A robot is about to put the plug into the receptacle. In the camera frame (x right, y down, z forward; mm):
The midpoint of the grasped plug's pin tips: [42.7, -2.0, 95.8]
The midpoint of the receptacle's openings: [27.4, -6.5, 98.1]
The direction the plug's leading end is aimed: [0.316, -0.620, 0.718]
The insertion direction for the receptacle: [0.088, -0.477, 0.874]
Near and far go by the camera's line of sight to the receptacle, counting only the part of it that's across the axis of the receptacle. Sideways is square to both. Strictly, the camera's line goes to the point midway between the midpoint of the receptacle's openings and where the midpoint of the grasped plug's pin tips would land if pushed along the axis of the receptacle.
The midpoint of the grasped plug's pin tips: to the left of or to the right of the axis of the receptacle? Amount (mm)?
right, 11.6 mm
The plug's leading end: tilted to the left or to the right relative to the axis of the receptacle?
right
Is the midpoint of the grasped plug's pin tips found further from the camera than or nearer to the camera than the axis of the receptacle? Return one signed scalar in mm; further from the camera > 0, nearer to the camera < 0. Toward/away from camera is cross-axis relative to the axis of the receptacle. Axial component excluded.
10.8
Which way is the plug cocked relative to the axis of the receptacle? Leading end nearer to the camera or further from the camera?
nearer
